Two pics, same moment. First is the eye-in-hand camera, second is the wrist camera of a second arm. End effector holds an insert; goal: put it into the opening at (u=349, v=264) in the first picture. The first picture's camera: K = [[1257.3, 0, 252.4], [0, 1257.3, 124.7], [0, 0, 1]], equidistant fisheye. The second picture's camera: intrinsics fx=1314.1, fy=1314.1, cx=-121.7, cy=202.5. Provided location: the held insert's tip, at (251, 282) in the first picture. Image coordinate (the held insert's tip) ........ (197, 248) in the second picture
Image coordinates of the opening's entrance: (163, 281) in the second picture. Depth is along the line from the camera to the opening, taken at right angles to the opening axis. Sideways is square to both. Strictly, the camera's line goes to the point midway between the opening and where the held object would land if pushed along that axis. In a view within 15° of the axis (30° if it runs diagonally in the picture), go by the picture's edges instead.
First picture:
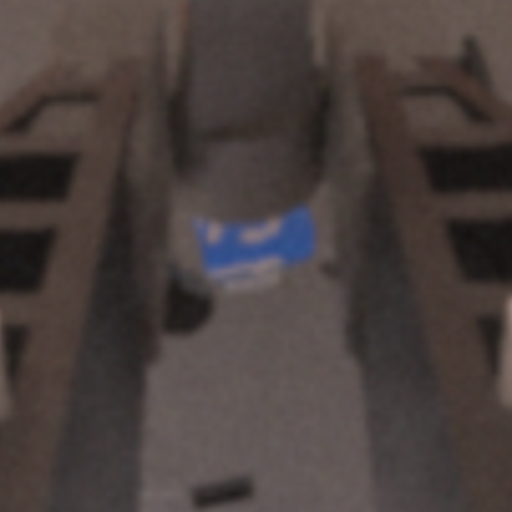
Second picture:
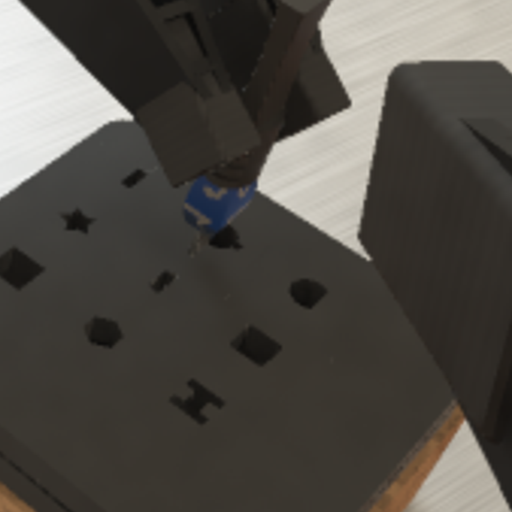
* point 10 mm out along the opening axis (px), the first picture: (357, 226)
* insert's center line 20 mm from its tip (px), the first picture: (249, 189)
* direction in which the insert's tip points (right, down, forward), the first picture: [0.01, 0.52, 0.85]
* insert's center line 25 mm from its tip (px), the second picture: (238, 155)
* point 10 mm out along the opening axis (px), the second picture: (175, 244)
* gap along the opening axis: 1 mm
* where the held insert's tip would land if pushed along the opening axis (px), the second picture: (195, 253)
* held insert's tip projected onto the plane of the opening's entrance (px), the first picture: (251, 287)
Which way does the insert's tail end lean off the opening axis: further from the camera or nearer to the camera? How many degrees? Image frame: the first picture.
further, 3°
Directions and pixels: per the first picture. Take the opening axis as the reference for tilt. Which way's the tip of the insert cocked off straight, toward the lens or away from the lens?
Toward
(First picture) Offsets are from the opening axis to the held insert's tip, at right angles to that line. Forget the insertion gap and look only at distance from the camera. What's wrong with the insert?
Too close to the camera.
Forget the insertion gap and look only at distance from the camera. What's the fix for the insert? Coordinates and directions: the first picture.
Move it away from the camera.
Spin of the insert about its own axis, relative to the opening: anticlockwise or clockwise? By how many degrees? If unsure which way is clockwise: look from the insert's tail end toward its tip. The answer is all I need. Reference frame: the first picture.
0°
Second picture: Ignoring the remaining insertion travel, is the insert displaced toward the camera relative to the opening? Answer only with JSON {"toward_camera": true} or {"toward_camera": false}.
{"toward_camera": false}
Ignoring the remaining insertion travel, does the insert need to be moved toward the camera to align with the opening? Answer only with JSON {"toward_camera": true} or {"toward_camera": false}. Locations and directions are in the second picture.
{"toward_camera": true}
